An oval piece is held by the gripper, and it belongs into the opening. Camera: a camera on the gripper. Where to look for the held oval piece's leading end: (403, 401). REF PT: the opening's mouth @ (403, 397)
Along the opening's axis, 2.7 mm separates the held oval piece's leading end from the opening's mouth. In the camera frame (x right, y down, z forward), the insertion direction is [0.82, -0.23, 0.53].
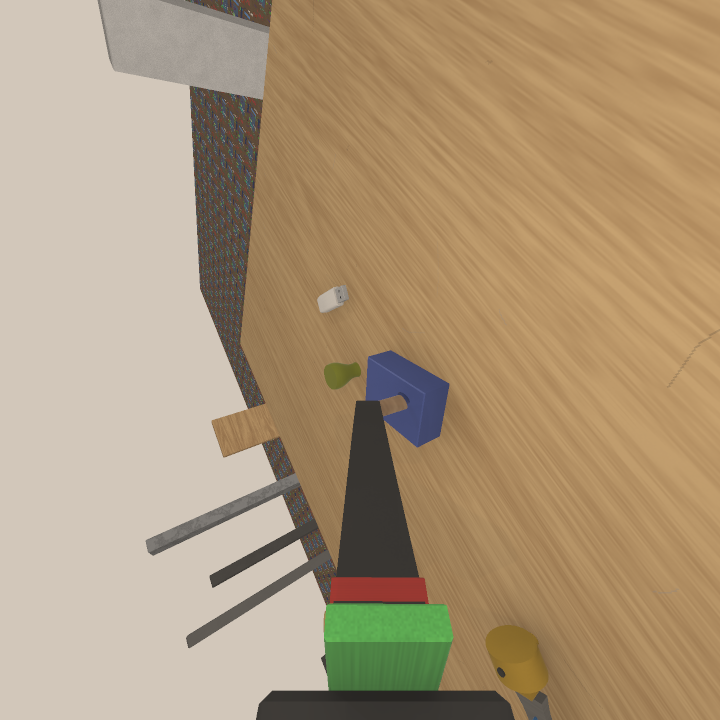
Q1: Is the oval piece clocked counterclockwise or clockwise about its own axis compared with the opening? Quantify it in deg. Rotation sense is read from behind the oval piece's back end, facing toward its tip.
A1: 28.8° clockwise

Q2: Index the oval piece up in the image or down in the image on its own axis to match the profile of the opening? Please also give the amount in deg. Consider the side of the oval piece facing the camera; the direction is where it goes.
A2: 28.8° up
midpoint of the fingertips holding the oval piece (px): (367, 409)
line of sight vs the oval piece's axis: 49.6°
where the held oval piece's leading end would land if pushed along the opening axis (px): (406, 400)

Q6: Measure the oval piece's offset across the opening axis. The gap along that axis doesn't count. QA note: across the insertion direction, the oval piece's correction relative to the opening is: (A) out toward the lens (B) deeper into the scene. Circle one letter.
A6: B

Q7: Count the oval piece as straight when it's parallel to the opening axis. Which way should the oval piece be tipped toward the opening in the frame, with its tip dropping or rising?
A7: rising

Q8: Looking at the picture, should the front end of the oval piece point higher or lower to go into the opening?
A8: higher

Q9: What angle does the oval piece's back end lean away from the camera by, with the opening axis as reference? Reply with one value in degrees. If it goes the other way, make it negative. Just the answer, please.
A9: -3.9

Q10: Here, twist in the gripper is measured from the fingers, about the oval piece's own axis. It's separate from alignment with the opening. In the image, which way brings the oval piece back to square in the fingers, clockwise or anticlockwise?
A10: anticlockwise

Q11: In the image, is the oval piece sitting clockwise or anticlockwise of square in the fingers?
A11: clockwise

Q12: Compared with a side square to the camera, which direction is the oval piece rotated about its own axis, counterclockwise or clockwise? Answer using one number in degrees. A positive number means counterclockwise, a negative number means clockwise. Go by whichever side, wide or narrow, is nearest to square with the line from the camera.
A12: 21.0
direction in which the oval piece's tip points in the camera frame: [0.81, -0.15, 0.57]
